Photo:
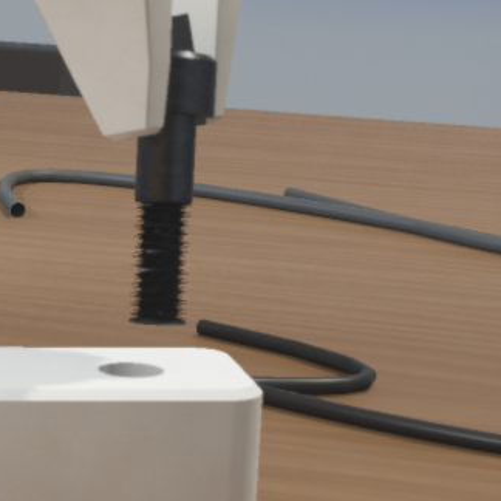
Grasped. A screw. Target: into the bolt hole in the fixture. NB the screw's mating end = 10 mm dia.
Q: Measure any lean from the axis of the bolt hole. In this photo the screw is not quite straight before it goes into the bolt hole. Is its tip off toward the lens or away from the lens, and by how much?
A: Toward the lens, 10°
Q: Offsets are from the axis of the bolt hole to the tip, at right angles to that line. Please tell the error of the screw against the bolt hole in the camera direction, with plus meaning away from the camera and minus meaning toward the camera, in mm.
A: +1.7 mm
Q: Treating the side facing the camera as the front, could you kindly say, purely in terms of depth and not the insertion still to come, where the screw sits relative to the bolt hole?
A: Behind it
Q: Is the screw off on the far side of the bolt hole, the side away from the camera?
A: Yes
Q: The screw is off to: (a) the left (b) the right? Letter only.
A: b
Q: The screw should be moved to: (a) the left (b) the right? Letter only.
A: a
